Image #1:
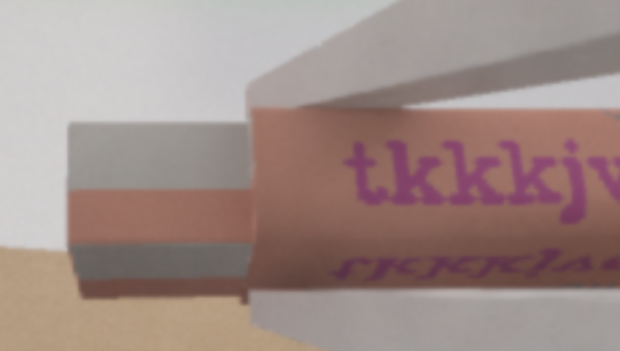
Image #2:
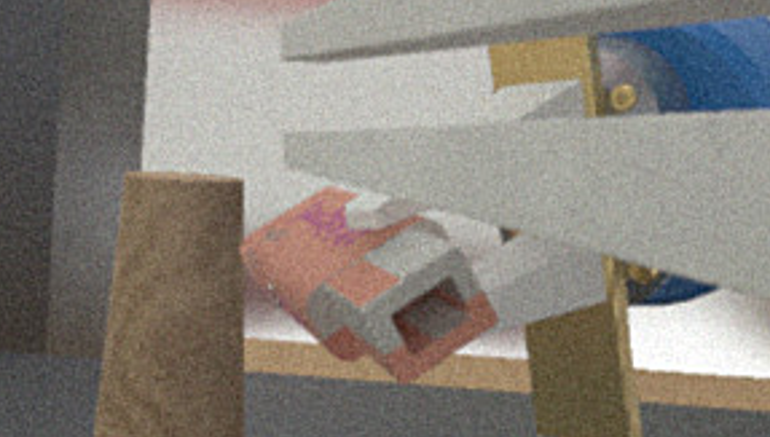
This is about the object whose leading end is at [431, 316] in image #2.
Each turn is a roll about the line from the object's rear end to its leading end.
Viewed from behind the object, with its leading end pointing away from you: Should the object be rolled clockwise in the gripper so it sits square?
No
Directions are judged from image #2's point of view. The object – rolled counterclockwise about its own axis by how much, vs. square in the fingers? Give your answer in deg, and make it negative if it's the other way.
20.8
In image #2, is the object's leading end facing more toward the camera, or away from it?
Toward
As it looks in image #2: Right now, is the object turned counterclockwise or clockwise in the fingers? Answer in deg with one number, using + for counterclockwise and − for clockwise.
20.8
